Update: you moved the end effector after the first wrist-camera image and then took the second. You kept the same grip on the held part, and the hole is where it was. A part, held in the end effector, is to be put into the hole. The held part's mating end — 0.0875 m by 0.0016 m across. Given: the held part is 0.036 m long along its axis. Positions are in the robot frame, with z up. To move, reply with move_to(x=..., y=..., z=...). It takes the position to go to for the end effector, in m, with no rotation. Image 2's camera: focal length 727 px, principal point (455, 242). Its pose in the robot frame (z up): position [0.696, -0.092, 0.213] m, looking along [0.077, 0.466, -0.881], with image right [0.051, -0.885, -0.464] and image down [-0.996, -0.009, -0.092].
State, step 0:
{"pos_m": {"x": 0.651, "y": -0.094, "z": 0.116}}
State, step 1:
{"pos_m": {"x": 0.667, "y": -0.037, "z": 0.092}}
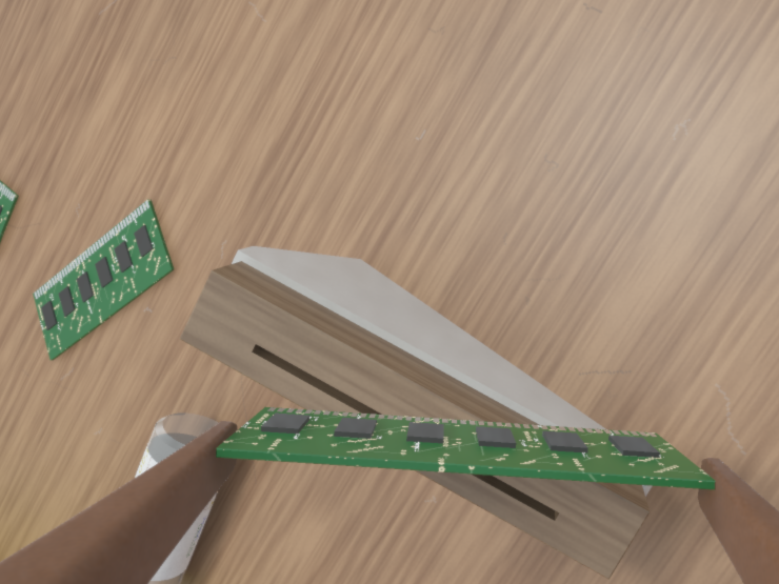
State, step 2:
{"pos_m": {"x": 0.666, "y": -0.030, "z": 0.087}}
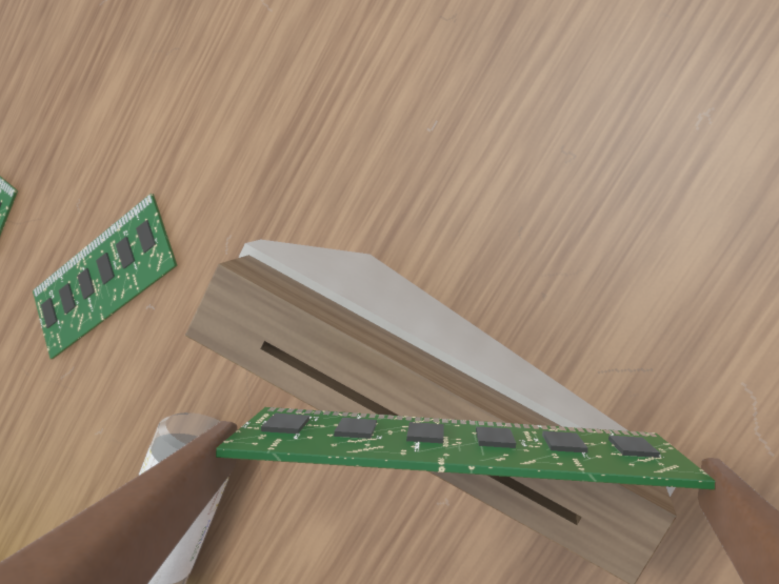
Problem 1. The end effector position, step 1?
{"x": 0.667, "y": -0.037, "z": 0.092}
